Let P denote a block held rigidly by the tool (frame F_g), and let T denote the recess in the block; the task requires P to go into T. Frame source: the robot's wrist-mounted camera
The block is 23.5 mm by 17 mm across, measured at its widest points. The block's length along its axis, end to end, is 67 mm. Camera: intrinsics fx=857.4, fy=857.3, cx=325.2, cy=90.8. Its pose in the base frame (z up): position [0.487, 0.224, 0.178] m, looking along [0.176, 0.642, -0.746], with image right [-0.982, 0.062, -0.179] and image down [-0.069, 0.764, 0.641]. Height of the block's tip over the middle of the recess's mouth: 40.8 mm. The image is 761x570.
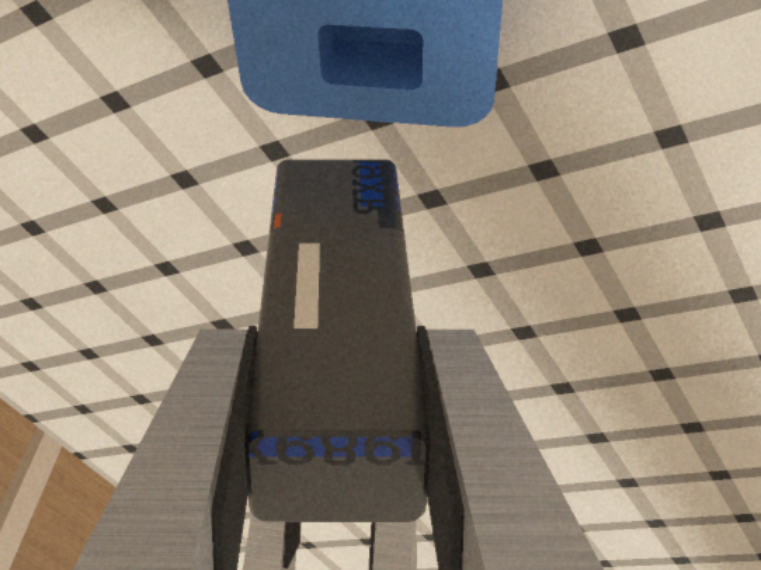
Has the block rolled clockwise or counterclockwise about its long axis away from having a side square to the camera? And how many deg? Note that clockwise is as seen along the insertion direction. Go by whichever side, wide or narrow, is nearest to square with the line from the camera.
0°
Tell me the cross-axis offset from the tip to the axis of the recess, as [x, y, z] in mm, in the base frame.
[-1.1, -2.7, 0.0]
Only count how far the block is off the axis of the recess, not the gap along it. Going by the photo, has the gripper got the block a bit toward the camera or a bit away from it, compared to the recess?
A bit away from the camera, 3 mm.
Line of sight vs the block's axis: 33°
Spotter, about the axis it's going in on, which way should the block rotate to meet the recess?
Counterclockwise
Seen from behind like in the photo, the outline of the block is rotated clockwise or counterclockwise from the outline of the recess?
clockwise
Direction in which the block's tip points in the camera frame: [0.01, -0.44, 0.90]
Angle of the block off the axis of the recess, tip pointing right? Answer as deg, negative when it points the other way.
-7
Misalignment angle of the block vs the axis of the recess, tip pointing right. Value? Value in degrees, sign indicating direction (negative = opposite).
-7
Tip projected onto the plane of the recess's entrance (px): [366, 66]
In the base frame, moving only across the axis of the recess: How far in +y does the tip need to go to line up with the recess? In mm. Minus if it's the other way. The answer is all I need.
-3
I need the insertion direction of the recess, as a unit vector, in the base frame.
[0.00, 0.00, -1.00]
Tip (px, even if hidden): [336, 194]
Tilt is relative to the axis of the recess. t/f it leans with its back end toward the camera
true
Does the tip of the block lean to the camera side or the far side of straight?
It leans to the far side, by 16°.
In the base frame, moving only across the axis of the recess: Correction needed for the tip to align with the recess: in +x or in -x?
-x
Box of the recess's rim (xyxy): [316, 23, 423, 90]
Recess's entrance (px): [370, 57]
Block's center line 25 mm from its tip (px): [336, 274]
